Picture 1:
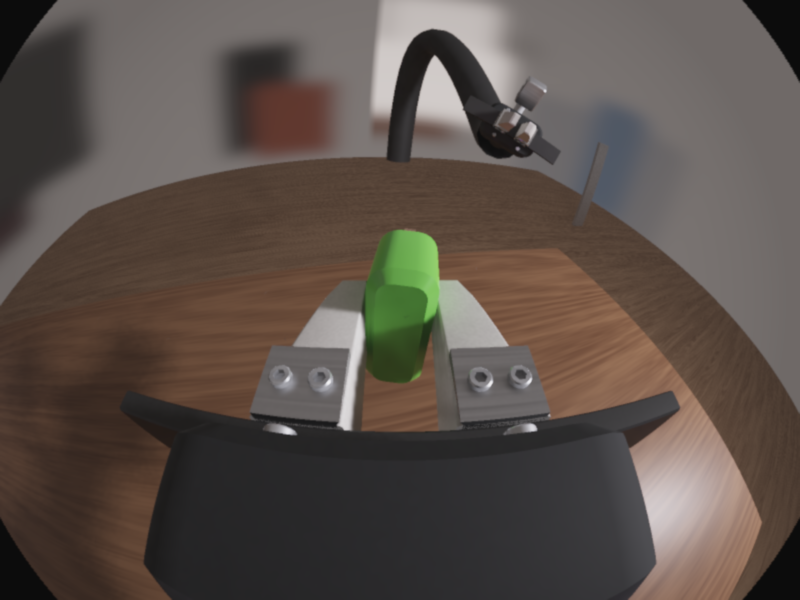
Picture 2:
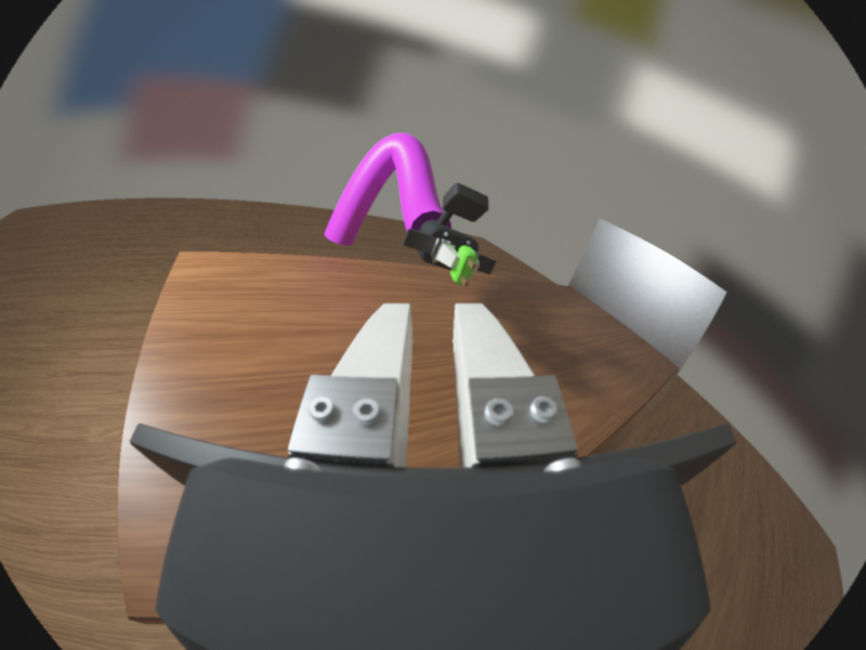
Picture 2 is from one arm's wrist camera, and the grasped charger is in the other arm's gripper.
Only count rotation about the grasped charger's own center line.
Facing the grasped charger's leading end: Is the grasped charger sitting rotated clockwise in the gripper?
no
